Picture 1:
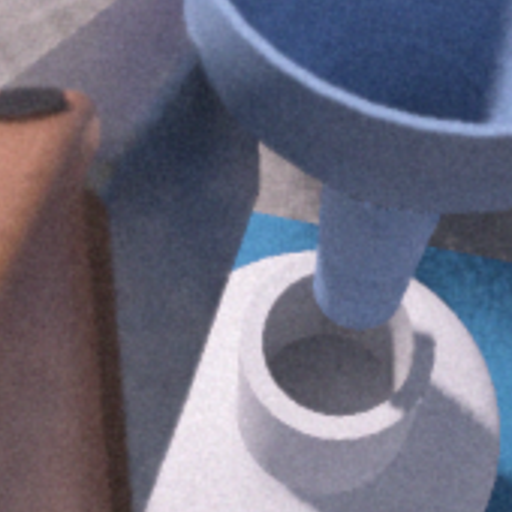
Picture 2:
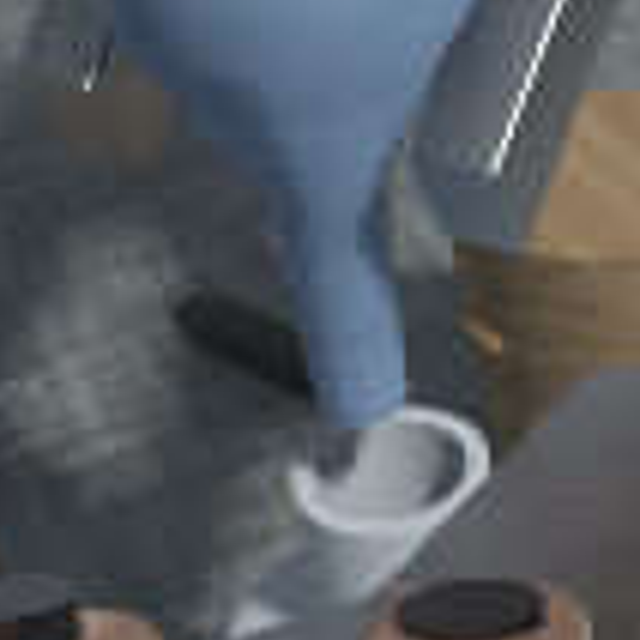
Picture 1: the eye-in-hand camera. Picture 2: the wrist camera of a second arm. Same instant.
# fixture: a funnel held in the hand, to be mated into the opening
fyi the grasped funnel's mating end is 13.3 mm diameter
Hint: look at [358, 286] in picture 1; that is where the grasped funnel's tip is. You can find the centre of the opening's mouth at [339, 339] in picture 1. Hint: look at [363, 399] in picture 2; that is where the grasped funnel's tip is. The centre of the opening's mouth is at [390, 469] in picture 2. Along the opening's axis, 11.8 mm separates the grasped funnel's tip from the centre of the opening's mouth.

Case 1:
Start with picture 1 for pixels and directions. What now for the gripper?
It's lined up and straight, so guide it straight in.
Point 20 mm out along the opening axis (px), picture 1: [356, 267]
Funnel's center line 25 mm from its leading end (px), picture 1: [387, 177]
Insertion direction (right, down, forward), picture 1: [-0.15, 0.62, 0.77]
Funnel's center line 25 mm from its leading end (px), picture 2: [332, 219]
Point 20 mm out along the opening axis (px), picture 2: [367, 334]
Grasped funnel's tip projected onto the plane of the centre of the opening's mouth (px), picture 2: [376, 476]
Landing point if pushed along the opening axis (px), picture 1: [348, 327]
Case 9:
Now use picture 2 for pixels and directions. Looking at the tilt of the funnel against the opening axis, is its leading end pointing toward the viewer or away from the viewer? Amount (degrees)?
0 deg
